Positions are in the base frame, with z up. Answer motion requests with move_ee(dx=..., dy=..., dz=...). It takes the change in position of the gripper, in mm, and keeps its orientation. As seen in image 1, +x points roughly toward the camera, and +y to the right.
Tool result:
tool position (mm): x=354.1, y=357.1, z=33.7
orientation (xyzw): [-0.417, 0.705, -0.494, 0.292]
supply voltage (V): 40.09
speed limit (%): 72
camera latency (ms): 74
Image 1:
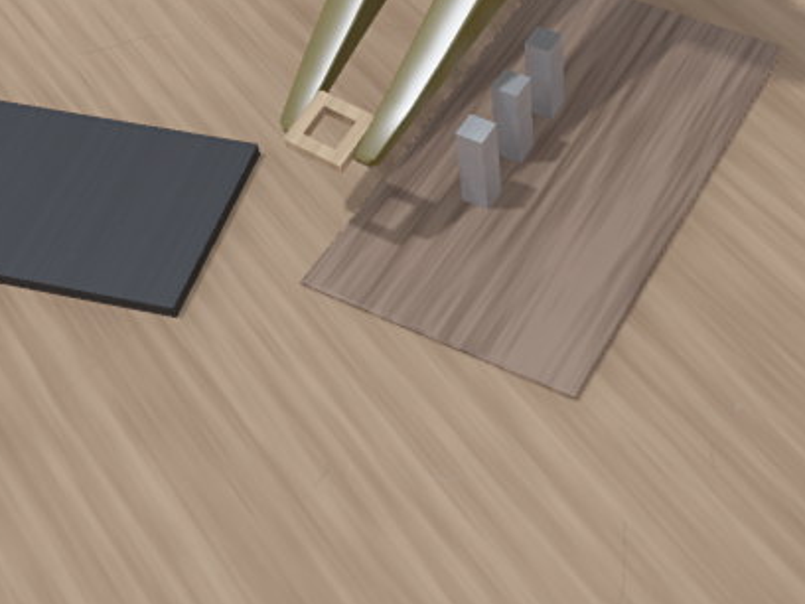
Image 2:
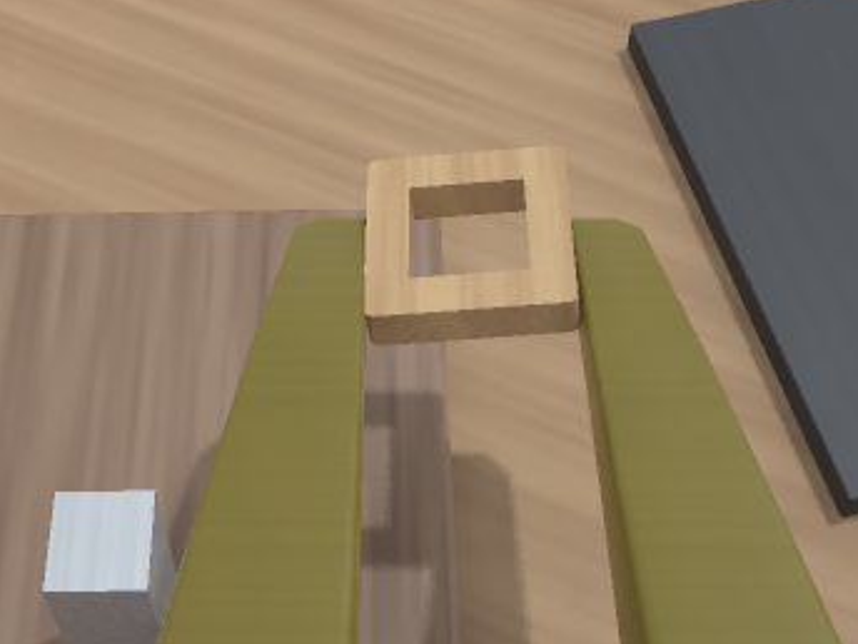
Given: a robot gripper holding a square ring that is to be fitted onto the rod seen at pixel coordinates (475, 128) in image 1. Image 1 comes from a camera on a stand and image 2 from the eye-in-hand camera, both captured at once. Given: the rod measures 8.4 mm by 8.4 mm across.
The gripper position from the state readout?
x=354.1, y=357.1, z=33.7
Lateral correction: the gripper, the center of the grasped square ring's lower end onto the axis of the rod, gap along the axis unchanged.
move_ee(dx=-6.2, dy=39.1, dz=0.0)
